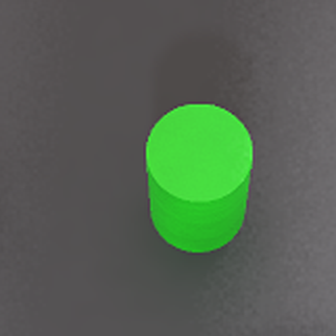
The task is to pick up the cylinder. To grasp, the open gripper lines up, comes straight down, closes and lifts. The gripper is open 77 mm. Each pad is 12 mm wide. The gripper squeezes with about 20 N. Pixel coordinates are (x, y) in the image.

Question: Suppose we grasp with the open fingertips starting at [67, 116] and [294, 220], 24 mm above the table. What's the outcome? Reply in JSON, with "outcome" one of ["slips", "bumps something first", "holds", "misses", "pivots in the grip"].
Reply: {"outcome": "holds"}
